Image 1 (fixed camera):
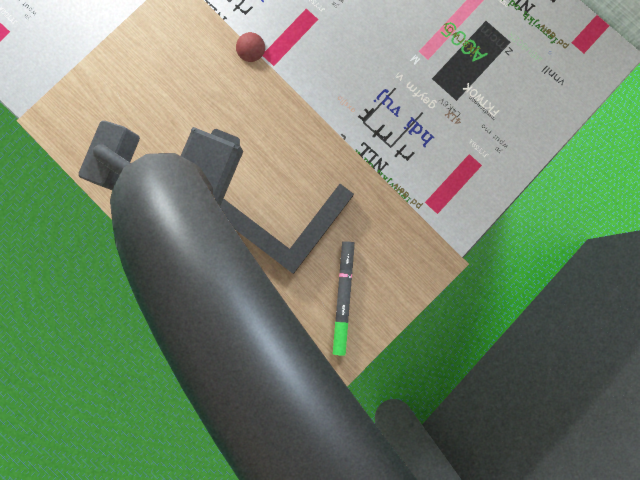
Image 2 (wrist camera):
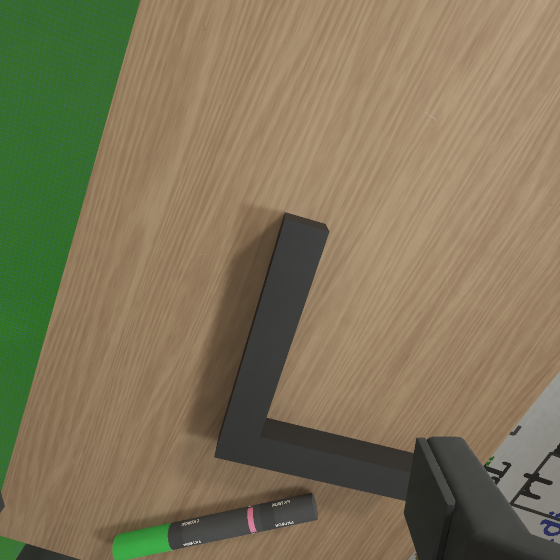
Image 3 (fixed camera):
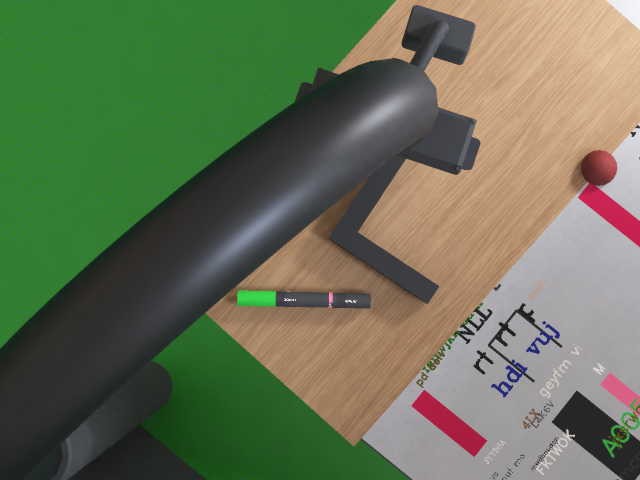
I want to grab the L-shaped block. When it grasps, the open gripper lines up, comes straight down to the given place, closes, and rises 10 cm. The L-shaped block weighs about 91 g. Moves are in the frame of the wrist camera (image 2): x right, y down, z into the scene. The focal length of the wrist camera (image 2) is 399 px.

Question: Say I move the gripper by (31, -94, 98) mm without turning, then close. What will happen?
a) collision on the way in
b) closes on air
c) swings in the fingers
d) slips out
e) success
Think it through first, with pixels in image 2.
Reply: Open fingertips: (203, 178) and (407, 182)
Their height above the table: 6 mm
Way in: clear.
Between the pads: nothing. They close 5 mm to the side of it.
Answer: b

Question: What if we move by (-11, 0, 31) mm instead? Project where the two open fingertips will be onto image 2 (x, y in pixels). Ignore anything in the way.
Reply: (33, 421) and (344, 427)

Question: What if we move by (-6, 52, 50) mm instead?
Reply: (77, 547) and (349, 552)

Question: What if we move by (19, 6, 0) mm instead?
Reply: (74, 494) and (487, 501)
